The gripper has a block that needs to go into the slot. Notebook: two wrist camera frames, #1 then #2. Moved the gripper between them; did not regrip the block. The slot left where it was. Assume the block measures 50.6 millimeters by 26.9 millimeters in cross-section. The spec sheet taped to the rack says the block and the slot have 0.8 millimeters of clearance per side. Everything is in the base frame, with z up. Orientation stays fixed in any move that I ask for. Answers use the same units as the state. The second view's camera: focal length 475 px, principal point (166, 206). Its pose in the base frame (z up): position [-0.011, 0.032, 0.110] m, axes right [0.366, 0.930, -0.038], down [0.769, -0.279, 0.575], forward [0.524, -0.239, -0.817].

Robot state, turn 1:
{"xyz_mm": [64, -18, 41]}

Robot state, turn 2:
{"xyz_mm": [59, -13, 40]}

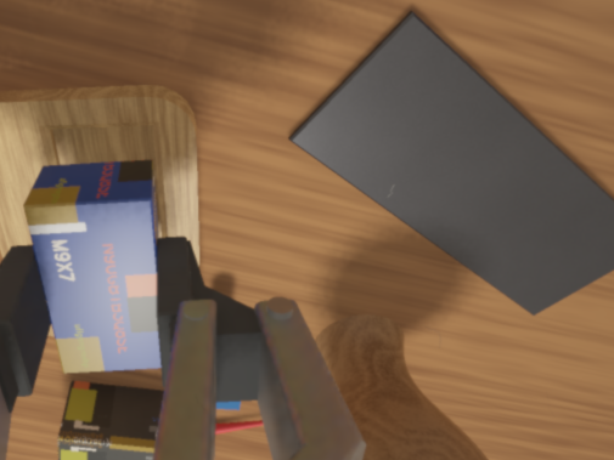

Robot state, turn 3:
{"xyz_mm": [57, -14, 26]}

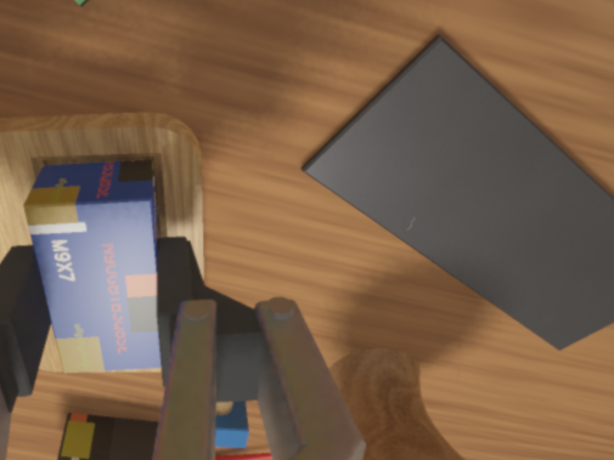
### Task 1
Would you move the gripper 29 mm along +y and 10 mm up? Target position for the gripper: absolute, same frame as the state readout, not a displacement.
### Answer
[57, 15, 36]
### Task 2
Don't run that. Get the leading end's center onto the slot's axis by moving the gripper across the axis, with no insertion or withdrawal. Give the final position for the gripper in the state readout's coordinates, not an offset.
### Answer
[58, -15, 26]
